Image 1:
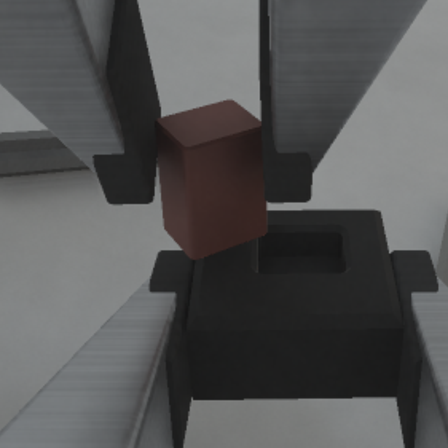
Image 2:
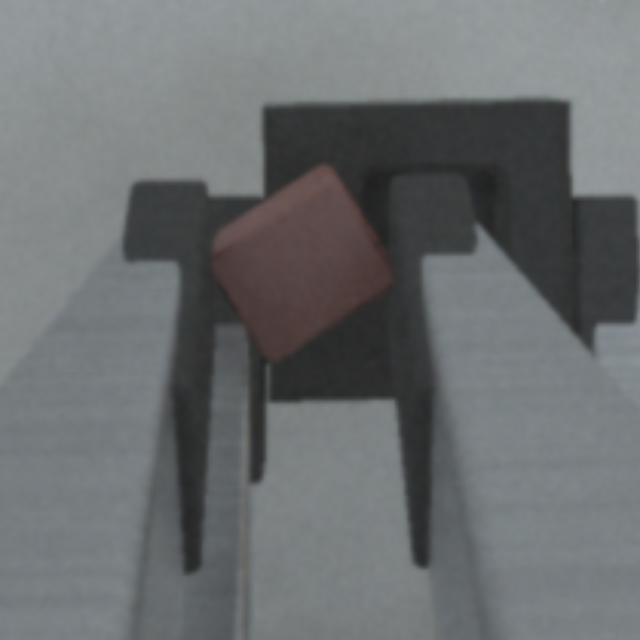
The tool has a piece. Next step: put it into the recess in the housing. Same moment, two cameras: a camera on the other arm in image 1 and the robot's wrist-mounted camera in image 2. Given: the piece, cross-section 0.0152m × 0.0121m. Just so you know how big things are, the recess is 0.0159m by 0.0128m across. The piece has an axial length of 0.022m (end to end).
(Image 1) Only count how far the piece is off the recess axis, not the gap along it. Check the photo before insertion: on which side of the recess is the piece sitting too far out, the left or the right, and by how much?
The left, 15.3 mm
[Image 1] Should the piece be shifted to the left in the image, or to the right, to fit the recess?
It should be shifted to the right.
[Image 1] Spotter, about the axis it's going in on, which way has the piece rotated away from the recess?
Counterclockwise
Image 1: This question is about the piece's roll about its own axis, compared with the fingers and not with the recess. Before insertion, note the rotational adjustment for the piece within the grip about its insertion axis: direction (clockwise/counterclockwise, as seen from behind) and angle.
Clockwise, 32°
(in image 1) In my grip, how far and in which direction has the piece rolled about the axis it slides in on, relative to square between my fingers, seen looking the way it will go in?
32° counterclockwise
